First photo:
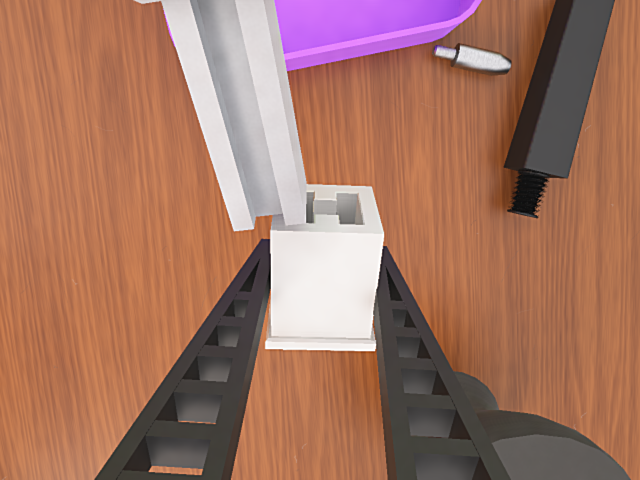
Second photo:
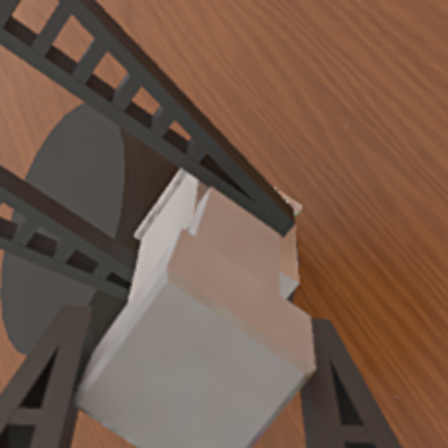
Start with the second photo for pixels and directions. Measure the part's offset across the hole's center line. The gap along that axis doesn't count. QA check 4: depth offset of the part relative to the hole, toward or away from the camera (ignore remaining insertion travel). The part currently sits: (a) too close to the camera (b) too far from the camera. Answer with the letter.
a
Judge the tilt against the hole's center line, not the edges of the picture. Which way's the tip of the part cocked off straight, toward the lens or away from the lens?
Away
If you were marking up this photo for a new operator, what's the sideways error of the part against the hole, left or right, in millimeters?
Right, 1.2 mm
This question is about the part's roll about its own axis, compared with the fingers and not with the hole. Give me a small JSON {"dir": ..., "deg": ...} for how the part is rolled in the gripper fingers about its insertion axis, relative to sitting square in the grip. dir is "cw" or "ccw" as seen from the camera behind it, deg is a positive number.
{"dir": "cw", "deg": 32}
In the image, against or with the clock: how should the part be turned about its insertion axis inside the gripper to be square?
against the clock
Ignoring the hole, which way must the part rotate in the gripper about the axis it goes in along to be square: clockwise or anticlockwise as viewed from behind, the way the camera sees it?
anticlockwise
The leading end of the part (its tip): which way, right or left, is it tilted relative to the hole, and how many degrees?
Right, 2°
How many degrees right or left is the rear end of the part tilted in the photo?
2° left.
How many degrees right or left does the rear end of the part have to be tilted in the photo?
2° right.
